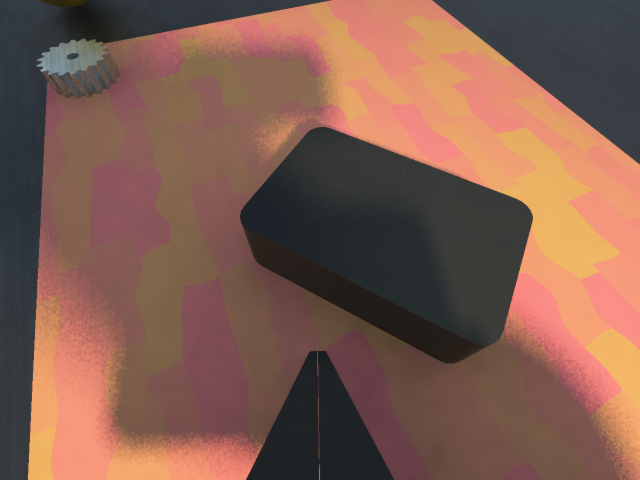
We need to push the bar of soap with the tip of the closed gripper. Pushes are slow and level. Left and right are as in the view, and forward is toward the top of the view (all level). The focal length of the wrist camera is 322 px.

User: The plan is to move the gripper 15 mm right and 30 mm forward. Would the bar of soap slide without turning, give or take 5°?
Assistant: Yes.

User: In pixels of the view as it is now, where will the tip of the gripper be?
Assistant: [360, 270]

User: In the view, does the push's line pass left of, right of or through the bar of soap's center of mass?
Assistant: Through it

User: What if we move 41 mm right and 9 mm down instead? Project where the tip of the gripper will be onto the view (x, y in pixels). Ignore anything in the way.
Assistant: [440, 362]

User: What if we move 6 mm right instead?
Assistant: [336, 356]
